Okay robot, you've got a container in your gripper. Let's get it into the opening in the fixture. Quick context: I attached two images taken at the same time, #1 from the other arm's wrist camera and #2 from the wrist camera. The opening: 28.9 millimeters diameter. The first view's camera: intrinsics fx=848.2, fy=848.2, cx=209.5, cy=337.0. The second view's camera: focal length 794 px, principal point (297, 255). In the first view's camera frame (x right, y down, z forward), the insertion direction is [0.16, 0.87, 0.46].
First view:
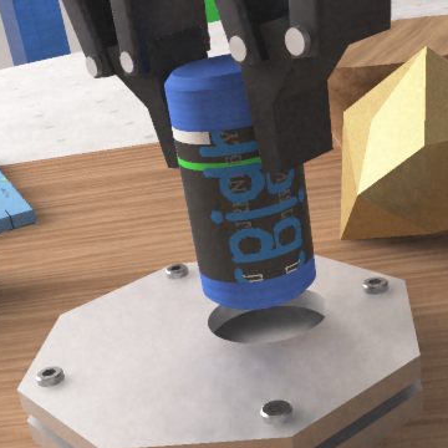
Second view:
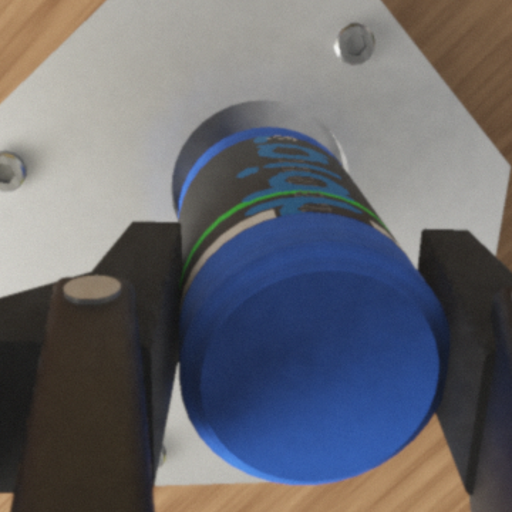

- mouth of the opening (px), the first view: (267, 313)
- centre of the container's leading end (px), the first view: (260, 287)
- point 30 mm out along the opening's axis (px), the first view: (249, 193)
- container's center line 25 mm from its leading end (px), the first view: (244, 185)
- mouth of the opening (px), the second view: (262, 190)
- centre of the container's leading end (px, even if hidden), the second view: (266, 209)
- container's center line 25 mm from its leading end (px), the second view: (286, 273)
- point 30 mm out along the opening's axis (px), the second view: (285, 258)
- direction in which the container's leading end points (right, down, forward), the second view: [-0.14, -0.37, 0.92]
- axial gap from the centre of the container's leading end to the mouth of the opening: 7.3 mm
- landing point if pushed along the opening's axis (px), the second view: (261, 195)
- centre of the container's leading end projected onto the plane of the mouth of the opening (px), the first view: (264, 315)
